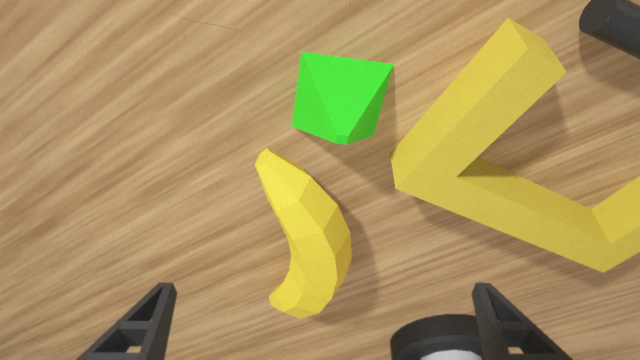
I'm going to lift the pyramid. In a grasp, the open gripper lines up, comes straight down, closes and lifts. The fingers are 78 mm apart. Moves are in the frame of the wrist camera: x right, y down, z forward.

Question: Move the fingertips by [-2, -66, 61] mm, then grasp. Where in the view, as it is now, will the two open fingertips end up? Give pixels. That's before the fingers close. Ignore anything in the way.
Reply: [219, 84] and [417, 83]

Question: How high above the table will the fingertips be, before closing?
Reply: 21 mm

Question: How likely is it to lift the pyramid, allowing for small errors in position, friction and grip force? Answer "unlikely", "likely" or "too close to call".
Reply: unlikely
